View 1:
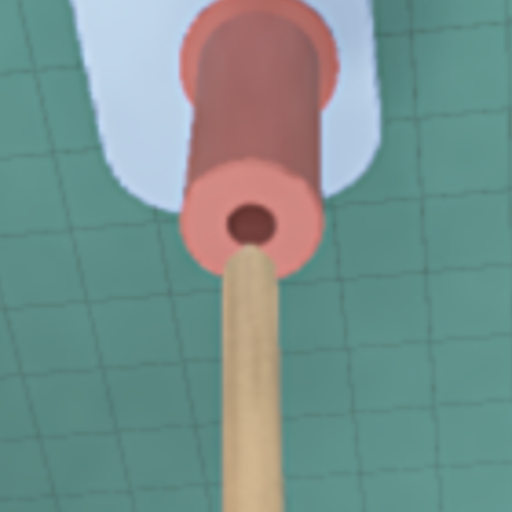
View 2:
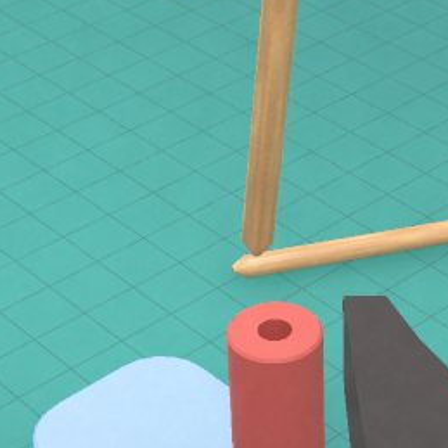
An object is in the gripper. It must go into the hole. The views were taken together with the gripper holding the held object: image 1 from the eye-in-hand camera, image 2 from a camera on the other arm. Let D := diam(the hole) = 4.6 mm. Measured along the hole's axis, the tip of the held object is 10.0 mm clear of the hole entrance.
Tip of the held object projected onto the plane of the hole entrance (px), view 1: (253, 187)
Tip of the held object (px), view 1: (250, 249)
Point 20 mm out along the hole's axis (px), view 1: (245, 361)
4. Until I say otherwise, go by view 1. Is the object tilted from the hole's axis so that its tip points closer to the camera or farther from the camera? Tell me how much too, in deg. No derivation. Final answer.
Closer, 8 deg
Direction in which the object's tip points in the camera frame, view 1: [-0.01, -0.72, 0.69]
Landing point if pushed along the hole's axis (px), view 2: (258, 314)
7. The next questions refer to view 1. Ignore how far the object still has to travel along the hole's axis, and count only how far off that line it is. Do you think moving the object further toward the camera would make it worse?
Yes
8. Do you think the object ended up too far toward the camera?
Yes
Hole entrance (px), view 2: (274, 329)
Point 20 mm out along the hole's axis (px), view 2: (270, 203)
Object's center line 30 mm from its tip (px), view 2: (274, 64)
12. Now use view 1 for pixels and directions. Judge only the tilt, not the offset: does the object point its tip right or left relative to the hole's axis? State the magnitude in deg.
Left, 2 deg
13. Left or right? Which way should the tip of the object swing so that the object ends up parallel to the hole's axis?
Right
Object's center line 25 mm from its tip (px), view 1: (252, 483)
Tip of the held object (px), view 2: (256, 253)
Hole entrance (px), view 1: (251, 225)
